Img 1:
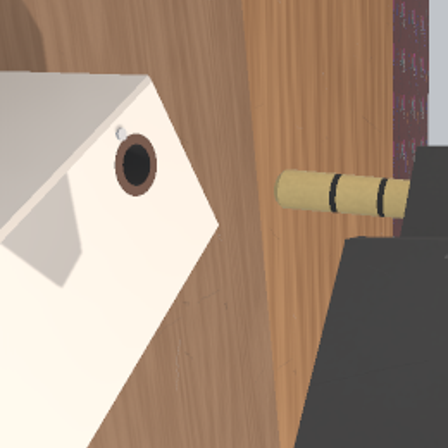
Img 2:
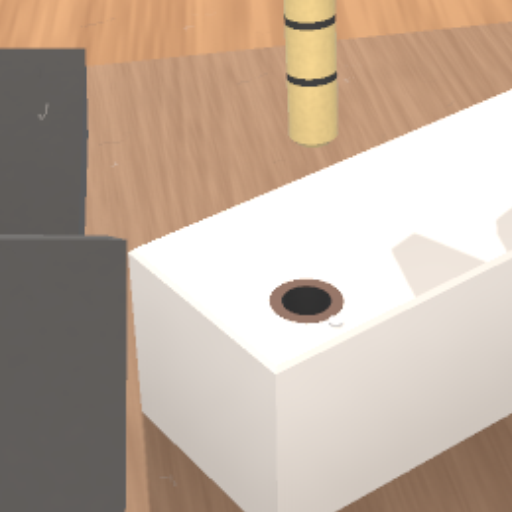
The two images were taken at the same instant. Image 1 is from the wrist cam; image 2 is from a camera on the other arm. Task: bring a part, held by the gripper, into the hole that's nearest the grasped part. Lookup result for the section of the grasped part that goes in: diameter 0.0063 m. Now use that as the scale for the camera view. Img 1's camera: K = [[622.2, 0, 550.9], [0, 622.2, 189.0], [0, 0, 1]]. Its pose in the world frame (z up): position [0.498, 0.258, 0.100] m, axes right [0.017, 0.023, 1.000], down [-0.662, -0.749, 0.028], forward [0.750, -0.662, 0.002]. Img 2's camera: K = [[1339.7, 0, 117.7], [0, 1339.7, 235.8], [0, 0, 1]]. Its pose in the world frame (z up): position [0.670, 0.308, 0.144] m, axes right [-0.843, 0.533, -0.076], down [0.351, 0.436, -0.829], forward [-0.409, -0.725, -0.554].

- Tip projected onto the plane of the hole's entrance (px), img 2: [312, 287]
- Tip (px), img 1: [279, 188]
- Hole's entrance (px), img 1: [136, 164]
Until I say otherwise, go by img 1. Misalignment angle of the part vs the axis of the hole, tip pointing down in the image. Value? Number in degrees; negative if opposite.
-3
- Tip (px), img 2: [313, 140]
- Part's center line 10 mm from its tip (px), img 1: [341, 193]
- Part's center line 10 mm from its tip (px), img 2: [311, 69]
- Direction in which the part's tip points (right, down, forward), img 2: [0.10, 0.86, 0.50]
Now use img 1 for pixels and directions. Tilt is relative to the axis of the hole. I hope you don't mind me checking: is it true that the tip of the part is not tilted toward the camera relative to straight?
No
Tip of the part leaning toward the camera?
Yes
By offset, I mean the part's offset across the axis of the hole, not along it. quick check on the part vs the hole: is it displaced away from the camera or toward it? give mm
toward the camera, 0.7 mm
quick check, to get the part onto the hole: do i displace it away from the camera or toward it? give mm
away from the camera, 0.7 mm
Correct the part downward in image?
No
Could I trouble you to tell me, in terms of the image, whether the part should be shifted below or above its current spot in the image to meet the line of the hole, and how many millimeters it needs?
Above, 3.1 mm
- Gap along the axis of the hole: 23.8 mm
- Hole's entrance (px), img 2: [306, 300]
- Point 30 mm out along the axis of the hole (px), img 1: [320, 170]
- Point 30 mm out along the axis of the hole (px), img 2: [307, 109]
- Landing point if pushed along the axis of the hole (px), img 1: [133, 184]
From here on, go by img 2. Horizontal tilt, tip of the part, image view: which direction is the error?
Right
